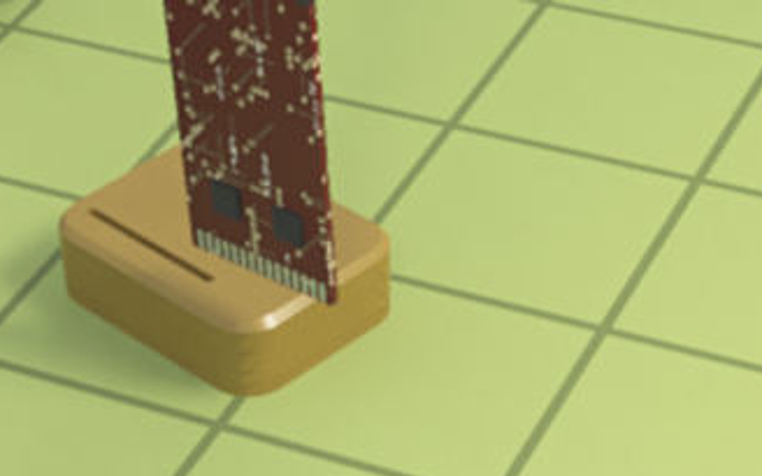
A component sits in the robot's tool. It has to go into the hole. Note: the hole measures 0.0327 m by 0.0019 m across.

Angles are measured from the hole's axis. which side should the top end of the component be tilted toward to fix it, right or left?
right
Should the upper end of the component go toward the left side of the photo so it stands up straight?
No
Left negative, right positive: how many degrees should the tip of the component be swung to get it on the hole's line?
-2°
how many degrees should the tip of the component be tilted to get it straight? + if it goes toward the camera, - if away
-3°
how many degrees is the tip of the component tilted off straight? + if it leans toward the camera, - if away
+3°
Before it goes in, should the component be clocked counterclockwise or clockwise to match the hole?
clockwise
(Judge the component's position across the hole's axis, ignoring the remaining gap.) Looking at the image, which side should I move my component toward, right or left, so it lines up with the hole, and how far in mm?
Left, 20 mm
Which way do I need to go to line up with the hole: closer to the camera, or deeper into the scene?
Deeper into the scene.
